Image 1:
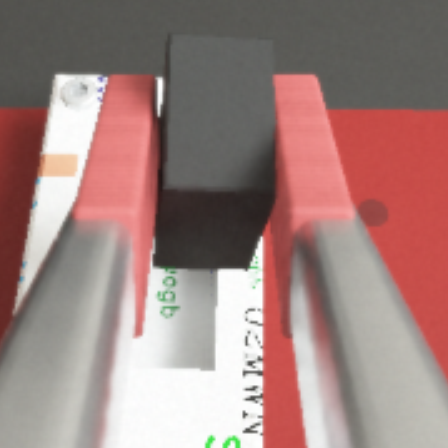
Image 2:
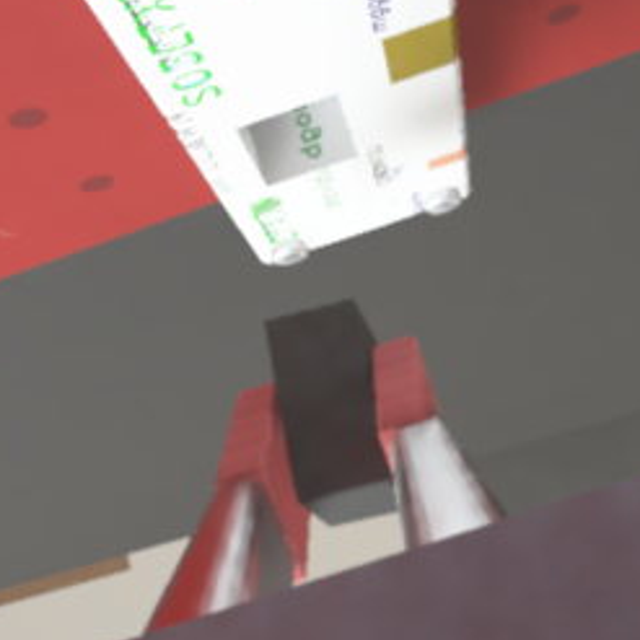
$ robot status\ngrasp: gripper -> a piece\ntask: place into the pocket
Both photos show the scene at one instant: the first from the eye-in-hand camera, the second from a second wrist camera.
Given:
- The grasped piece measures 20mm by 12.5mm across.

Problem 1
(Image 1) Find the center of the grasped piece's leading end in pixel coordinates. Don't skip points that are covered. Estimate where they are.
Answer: [201, 199]

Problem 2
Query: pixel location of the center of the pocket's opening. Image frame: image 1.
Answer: [170, 298]

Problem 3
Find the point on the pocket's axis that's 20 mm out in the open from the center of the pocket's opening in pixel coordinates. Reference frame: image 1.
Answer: [165, 242]

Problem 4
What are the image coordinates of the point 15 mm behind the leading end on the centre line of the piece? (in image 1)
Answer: [211, 150]

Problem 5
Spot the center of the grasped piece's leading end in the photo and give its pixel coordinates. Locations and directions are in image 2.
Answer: [324, 331]

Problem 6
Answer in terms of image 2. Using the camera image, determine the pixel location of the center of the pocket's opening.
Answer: [300, 143]

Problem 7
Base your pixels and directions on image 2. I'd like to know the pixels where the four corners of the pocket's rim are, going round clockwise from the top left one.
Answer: [233, 128], [338, 92], [359, 156], [266, 188]

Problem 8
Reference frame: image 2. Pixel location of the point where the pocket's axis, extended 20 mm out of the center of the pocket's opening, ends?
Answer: [340, 270]

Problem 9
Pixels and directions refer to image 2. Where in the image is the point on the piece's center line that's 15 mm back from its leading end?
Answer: [343, 432]

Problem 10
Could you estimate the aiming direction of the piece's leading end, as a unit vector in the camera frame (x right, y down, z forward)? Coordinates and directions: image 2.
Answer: [-0.18, -0.93, 0.31]

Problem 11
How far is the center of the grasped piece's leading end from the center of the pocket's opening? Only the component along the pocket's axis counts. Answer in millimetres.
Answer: 26.8 mm

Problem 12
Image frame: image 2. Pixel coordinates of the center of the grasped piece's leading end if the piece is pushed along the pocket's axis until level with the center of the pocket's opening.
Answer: [271, 163]

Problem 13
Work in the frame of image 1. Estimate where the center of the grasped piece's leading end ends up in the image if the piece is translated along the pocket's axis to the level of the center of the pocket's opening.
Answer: [202, 280]

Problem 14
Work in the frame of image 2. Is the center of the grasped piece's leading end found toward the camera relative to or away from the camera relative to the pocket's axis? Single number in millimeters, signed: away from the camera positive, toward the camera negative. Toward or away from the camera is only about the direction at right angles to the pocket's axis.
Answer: 3.5

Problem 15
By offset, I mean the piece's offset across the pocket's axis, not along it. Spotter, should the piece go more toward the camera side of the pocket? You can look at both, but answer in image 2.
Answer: Yes

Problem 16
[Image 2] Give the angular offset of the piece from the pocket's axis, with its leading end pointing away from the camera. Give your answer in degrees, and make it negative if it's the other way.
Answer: 5

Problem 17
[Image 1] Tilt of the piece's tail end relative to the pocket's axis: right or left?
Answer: Right

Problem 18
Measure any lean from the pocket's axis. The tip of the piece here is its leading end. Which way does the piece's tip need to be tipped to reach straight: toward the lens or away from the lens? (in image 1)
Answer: Toward the lens, by 6°.

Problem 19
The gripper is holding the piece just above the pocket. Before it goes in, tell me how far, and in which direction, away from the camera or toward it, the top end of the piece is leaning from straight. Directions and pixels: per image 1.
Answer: 6 degrees, toward the camera

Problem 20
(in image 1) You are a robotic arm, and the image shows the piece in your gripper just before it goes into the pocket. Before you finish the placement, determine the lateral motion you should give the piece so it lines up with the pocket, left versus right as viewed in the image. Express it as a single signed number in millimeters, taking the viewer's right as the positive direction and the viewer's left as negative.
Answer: -5.3 mm
